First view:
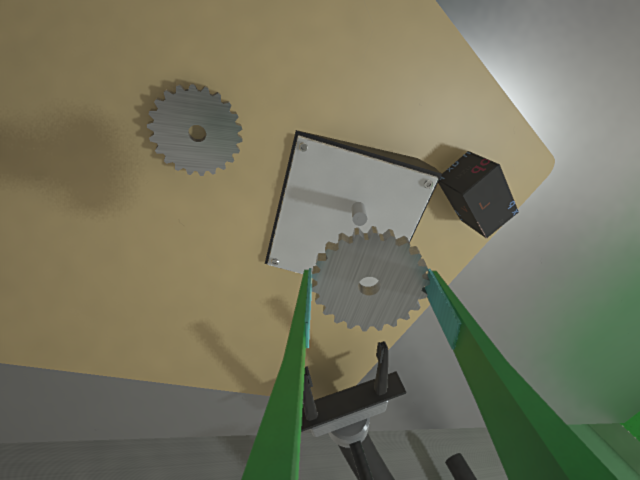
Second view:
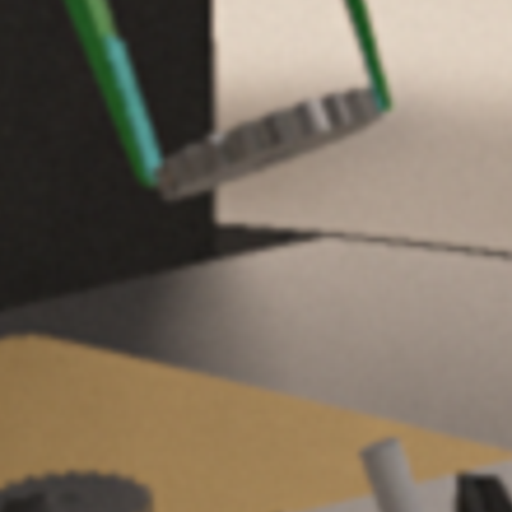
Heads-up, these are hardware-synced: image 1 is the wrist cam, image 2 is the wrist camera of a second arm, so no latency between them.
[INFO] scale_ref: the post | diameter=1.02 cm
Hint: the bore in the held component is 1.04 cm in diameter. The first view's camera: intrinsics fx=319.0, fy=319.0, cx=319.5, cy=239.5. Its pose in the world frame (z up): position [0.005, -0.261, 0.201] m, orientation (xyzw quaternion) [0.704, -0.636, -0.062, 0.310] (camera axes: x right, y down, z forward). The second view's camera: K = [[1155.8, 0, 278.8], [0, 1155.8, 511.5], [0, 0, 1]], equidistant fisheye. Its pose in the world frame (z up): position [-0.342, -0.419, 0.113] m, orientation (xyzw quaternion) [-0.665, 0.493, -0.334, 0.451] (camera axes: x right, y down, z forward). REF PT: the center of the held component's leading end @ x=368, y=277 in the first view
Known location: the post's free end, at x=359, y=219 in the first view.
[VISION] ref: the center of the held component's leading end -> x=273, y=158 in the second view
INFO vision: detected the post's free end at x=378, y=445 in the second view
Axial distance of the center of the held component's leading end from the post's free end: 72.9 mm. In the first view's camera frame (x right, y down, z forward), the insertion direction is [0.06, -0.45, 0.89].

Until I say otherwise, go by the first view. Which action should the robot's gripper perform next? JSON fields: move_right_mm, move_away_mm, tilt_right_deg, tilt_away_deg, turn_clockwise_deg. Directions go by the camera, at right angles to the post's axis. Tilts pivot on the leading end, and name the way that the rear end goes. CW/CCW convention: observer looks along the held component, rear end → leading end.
{"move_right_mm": 0.0, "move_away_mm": -0.1, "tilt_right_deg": 1, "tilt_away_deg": 0, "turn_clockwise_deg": 0}

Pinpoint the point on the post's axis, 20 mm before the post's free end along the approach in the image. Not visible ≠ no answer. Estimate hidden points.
x=361, y=231

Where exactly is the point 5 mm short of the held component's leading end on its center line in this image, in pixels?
x=369, y=283

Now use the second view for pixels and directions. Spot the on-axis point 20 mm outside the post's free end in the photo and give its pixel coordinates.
x=350, y=367

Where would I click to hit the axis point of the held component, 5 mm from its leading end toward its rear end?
x=265, y=138

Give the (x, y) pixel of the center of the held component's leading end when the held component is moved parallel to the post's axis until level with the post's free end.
x=378, y=445

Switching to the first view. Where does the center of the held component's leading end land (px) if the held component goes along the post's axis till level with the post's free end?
x=359, y=219

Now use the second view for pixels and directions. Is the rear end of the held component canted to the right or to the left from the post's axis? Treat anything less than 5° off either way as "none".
none
